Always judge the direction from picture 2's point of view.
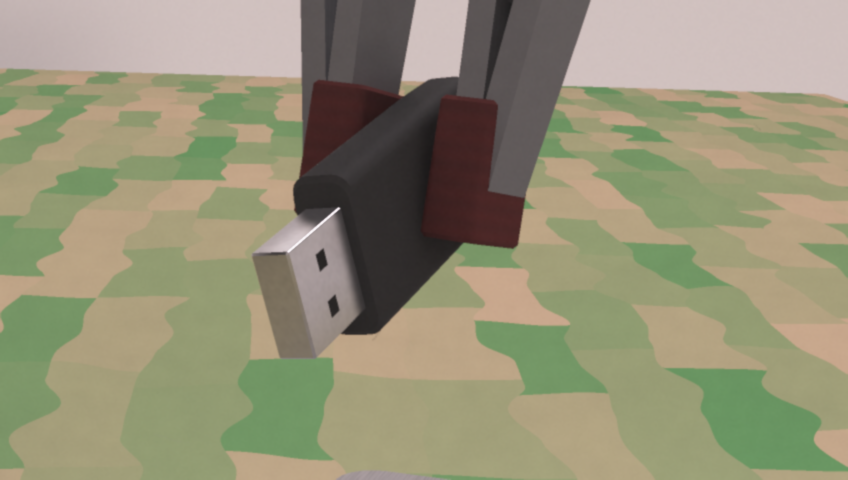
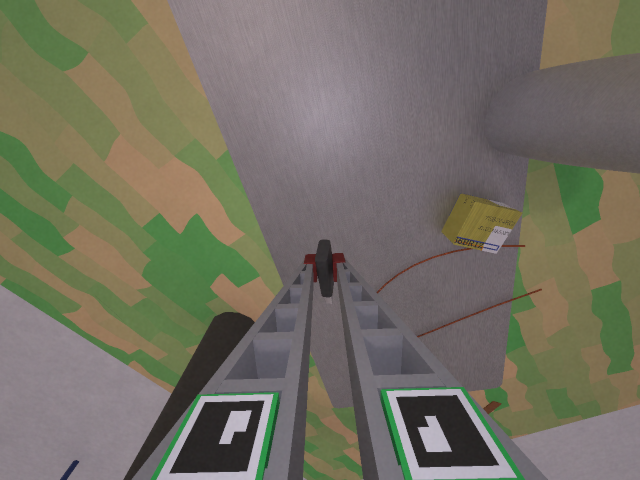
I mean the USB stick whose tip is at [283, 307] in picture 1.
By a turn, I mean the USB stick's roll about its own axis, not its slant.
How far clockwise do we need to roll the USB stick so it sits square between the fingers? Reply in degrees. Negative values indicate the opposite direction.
-10
